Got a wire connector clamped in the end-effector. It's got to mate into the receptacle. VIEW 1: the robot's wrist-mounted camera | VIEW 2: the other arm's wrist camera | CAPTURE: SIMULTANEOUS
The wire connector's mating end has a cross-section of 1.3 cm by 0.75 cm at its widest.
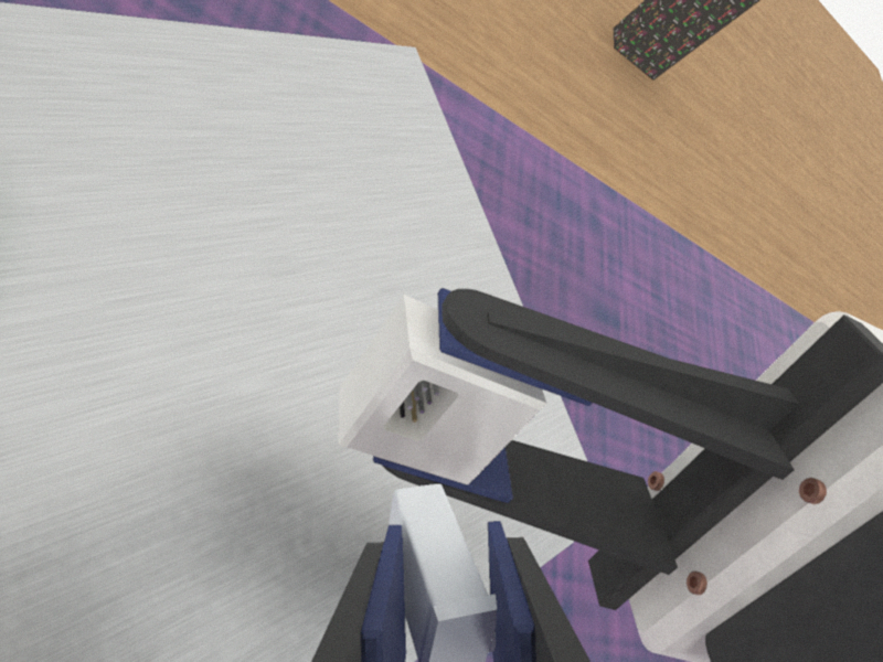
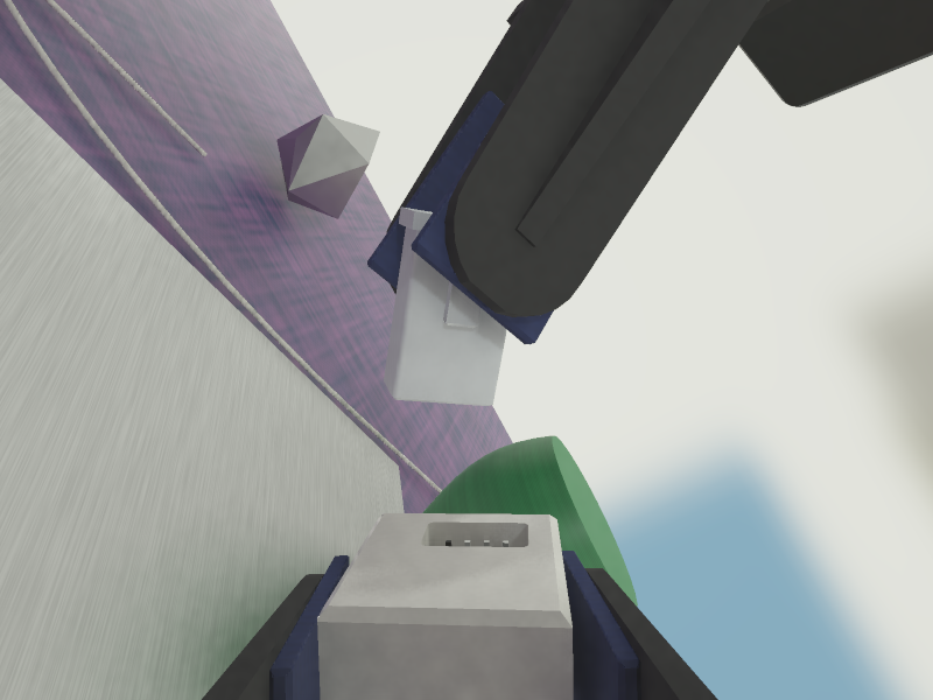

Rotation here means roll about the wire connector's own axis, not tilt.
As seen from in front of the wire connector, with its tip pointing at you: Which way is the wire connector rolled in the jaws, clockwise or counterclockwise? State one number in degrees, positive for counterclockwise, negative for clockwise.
10.4
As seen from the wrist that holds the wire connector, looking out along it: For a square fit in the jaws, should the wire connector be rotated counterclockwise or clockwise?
Counterclockwise
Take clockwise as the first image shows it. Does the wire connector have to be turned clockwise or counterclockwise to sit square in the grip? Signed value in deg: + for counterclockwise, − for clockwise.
10.4
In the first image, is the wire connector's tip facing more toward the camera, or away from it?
Away
